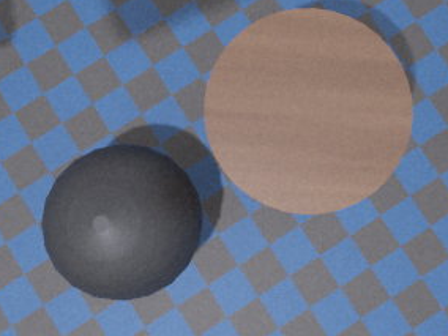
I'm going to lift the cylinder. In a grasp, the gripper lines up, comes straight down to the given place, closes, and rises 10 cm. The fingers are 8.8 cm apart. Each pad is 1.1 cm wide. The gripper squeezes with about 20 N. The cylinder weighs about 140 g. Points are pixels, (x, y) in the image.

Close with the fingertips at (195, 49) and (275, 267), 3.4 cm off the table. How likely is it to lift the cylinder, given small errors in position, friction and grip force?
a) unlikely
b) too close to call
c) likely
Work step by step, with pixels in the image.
Way in: clear.
The fingers overlap it by 4.2 cm from their tips.
They meet a corner or a slope.
That's too steep for friction to hold.
Answer: a
